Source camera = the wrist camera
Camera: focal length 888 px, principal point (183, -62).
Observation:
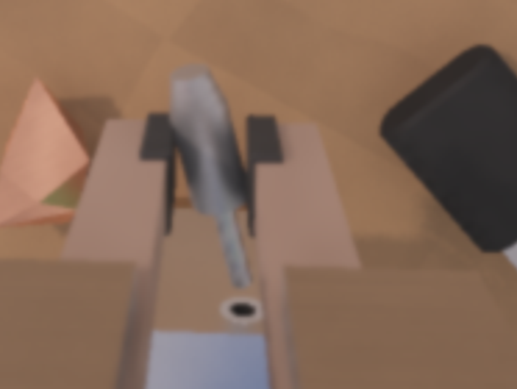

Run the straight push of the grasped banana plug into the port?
Not yet. Tilt the grasped banana plug's rear end 13° right and 7° away from the camera, pivoting on its tip. Move the grasped banana plug 3.2 mm toward the camera. Then guide it straight in.
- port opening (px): (242, 309)
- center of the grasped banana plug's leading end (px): (242, 283)
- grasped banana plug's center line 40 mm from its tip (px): (192, 86)
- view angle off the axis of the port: 59°
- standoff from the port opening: 3.2 mm
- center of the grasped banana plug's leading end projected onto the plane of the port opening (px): (242, 300)
